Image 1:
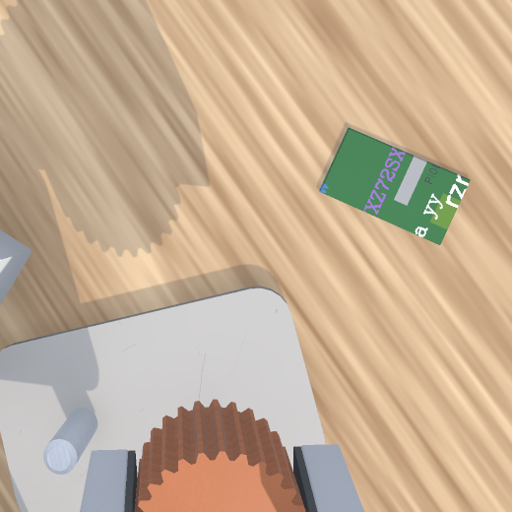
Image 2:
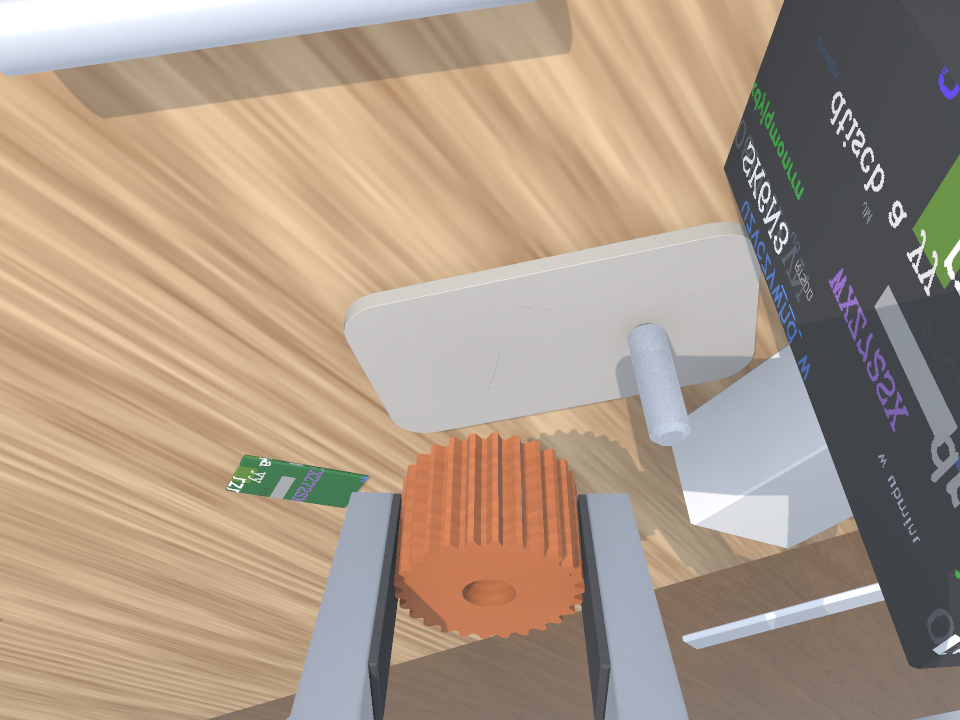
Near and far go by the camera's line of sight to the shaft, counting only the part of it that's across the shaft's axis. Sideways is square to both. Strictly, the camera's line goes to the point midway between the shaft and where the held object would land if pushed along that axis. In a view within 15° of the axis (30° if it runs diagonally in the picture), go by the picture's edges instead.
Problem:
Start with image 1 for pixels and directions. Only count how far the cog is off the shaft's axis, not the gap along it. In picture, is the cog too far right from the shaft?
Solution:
Yes
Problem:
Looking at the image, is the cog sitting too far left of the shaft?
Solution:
No
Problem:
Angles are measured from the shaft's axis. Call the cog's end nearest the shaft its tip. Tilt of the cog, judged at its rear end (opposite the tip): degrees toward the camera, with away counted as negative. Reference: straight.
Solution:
-5°
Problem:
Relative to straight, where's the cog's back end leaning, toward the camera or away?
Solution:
It's leaning away from the camera.
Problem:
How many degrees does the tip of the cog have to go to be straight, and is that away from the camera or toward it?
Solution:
5°, away from the camera
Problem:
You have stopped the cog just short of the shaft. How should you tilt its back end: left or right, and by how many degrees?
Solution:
Left, 8°
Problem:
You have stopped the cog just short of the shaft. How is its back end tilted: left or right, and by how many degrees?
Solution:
Right, 8°
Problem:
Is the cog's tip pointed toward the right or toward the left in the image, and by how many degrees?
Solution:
Toward the left, 8°
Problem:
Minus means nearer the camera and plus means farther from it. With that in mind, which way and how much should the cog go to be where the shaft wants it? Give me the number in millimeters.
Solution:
+15.9 mm
